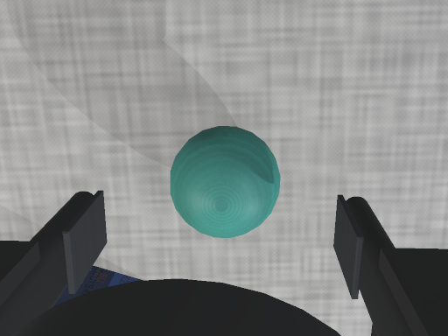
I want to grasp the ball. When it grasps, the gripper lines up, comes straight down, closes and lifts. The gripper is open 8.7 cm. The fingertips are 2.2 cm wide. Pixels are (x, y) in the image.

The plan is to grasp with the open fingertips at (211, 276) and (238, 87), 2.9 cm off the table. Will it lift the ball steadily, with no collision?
Yes
